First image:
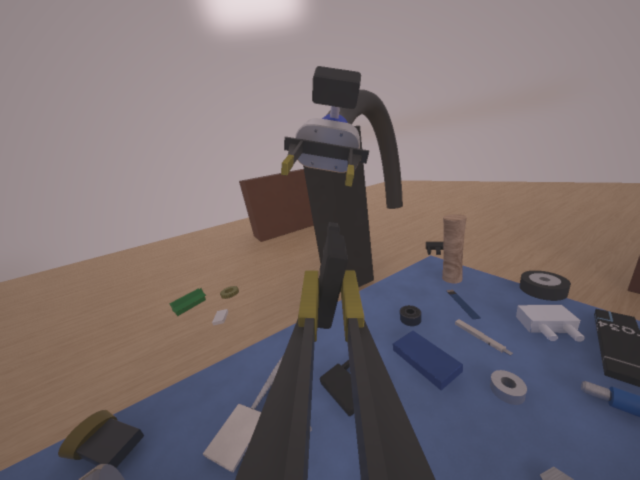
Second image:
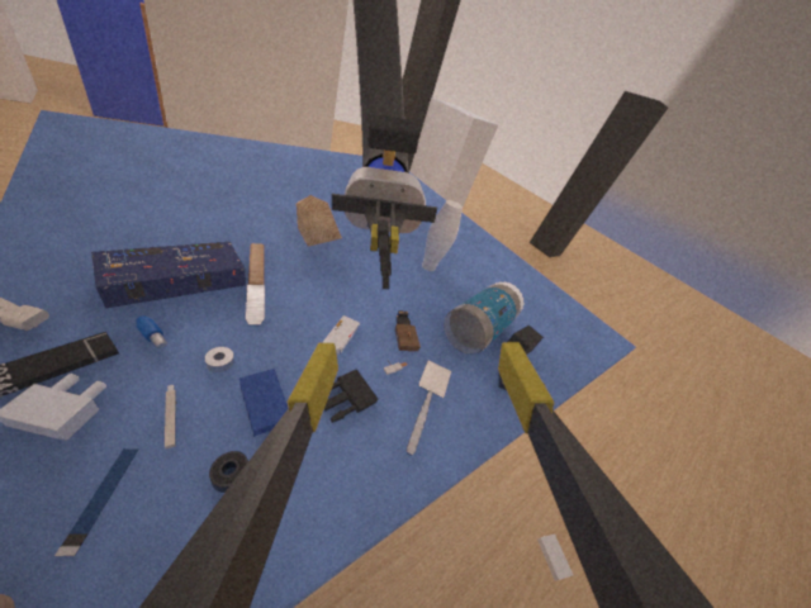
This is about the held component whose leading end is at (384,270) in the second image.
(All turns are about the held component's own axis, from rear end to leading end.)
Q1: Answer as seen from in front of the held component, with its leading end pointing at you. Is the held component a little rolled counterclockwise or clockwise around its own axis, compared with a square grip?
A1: Counterclockwise
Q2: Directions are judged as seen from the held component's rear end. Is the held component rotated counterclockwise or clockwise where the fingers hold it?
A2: Clockwise
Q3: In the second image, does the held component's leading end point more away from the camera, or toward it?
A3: Toward
